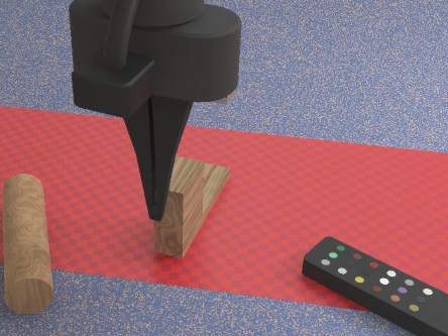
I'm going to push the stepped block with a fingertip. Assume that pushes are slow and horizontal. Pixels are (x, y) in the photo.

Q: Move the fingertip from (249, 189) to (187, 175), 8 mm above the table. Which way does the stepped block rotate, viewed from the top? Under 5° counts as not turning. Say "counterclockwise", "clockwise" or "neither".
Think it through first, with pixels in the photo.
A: In the photo, it goes mostly left.
The center of mass is at (184, 203). Projected to the push's height, it's at (184, 221).
The push's line passes above the center of mass.
Pushing left, above the center of mass, turns it counterclockwise.
Answer: counterclockwise
